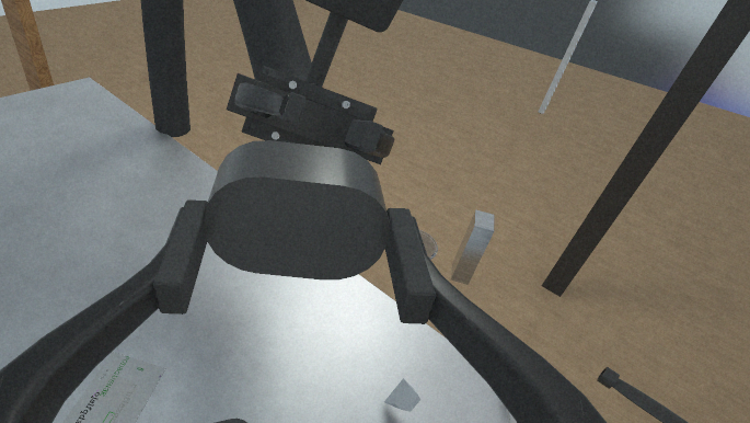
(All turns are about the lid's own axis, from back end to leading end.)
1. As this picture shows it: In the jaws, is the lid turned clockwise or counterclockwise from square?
Clockwise
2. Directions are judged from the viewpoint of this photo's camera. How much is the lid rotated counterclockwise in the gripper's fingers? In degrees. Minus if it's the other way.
-5
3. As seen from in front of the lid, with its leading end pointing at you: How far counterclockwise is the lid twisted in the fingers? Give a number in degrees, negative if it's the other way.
5
